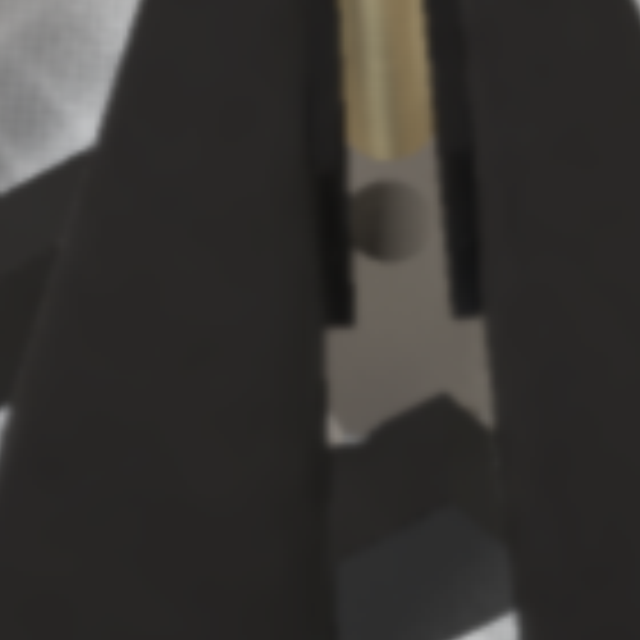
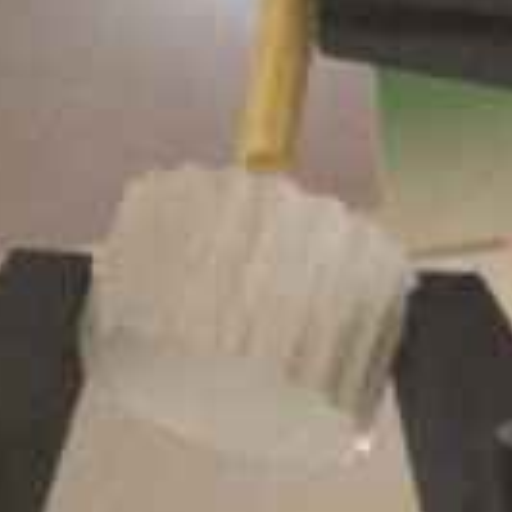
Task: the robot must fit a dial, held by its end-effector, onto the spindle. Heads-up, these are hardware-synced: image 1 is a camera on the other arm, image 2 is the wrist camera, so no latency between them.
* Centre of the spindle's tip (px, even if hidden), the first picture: (390, 132)
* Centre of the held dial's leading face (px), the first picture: (388, 220)
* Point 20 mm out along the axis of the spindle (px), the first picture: (401, 290)
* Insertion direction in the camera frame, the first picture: [-0.05, -0.74, -0.67]
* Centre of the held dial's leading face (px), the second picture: (270, 244)
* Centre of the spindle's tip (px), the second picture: (265, 173)
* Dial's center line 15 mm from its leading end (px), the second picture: (228, 367)
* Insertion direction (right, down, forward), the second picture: [0.15, -0.96, 0.23]
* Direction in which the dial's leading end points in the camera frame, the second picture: [0.30, -0.90, 0.31]
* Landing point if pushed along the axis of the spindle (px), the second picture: (281, 173)
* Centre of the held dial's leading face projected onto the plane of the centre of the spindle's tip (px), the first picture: (383, 152)
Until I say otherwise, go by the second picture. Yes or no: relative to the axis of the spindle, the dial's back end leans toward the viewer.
Yes
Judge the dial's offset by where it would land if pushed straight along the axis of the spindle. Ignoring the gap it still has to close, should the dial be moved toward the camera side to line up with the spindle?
No
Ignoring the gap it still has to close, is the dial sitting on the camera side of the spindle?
Yes
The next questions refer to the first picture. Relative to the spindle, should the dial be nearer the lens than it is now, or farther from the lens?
Farther
